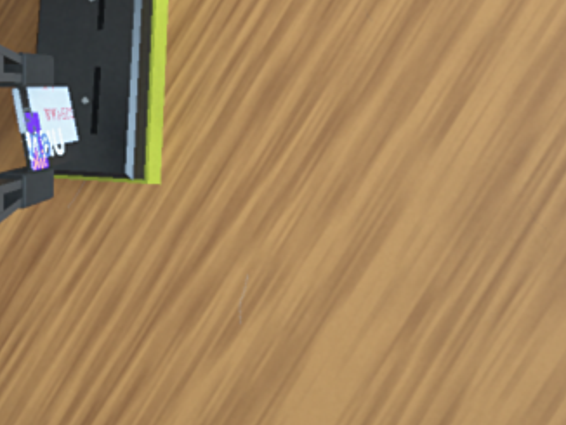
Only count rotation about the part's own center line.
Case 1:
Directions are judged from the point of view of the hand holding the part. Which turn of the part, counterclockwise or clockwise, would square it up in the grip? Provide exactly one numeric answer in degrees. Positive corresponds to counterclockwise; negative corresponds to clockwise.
-12
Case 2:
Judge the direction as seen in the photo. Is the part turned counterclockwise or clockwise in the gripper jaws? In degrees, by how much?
counterclockwise, 12 degrees
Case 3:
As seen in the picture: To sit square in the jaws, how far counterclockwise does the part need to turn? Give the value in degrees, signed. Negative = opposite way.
-12
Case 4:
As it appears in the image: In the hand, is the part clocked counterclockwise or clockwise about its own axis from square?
counterclockwise
